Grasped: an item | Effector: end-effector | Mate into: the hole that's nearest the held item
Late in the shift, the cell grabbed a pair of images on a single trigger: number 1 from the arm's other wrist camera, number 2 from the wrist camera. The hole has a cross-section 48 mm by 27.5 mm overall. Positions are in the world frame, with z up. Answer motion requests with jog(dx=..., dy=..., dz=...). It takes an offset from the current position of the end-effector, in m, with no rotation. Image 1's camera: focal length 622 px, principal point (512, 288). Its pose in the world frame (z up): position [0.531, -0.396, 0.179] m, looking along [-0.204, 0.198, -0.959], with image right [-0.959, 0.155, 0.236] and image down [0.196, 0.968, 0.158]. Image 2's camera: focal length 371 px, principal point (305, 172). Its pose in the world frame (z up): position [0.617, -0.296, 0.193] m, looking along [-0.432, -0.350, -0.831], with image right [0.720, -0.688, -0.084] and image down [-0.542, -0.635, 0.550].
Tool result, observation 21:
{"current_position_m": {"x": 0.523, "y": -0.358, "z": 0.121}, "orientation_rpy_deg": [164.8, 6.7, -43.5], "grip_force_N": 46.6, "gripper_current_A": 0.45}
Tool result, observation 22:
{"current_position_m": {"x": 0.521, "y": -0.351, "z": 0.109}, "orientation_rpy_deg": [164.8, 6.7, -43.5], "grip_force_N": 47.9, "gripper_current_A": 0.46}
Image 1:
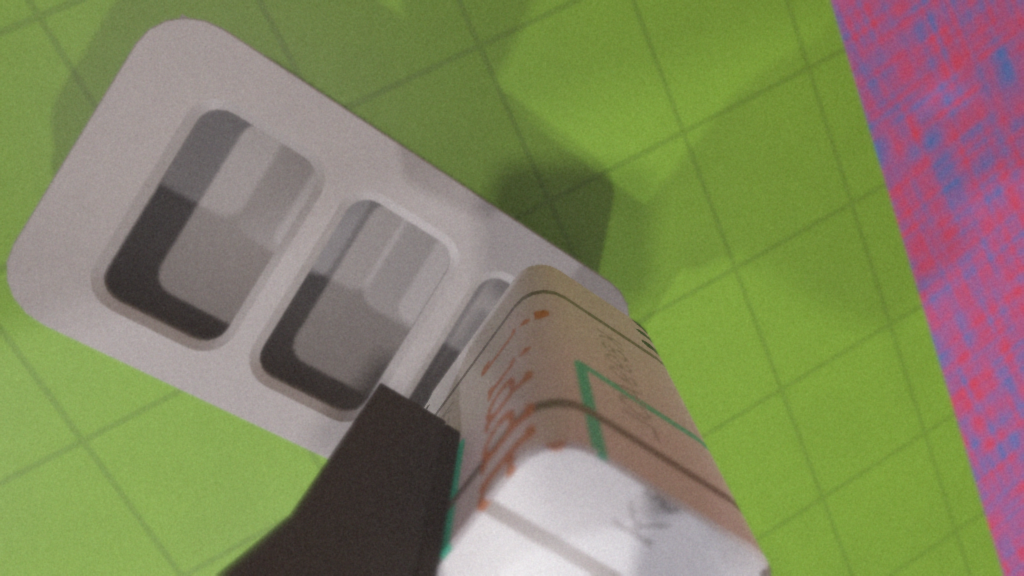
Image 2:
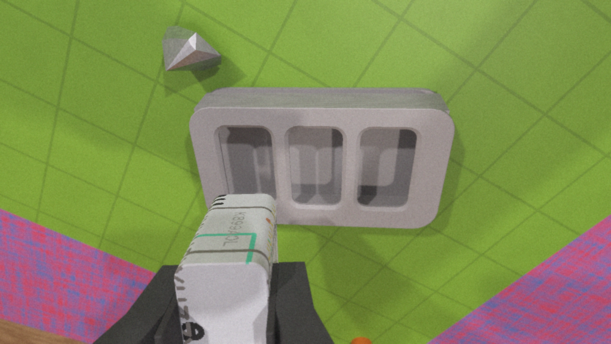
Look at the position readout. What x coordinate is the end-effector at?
0.521 m
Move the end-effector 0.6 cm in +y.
jog(dx=0.000, dy=0.006, dz=0.000)
